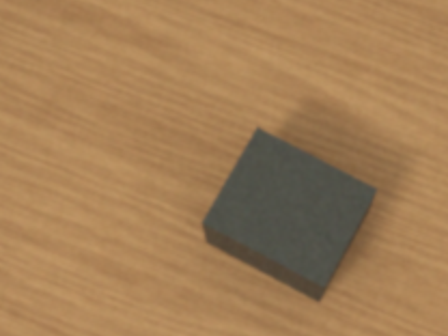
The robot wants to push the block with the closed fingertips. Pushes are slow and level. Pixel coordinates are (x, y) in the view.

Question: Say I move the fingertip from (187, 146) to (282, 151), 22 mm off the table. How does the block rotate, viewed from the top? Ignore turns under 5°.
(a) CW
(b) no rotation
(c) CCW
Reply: a
